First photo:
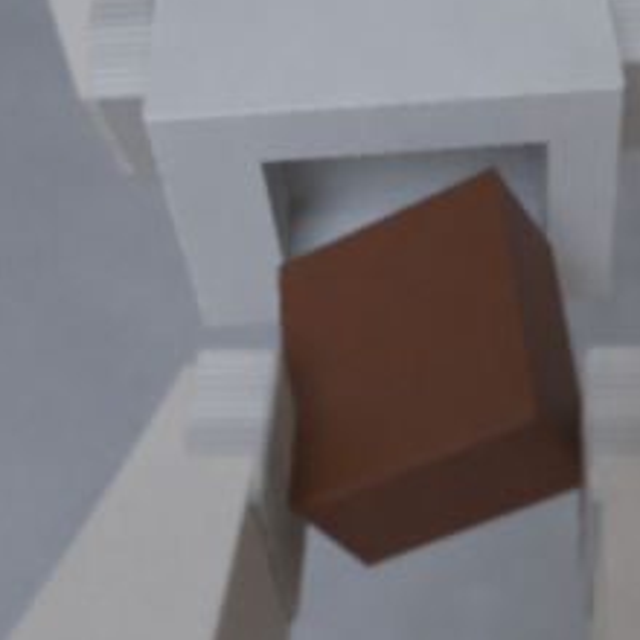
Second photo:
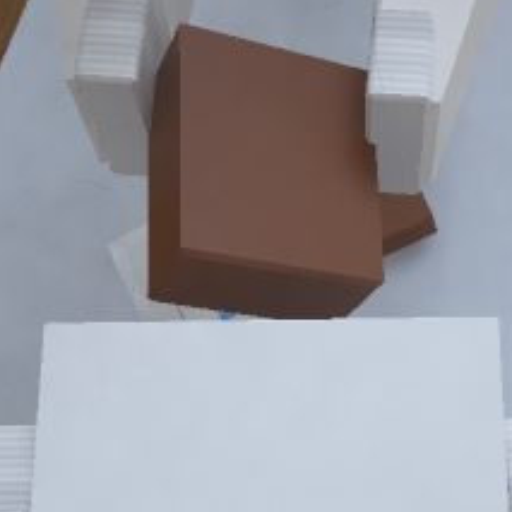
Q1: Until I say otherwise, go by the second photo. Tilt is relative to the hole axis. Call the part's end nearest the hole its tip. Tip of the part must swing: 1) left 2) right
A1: 1
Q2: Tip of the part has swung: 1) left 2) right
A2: 2
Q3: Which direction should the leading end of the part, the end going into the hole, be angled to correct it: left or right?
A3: left
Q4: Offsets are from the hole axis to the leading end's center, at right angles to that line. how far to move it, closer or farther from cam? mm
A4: farther, 2.9 mm
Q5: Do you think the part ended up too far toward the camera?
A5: Yes
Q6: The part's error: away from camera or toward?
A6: Toward the camera.
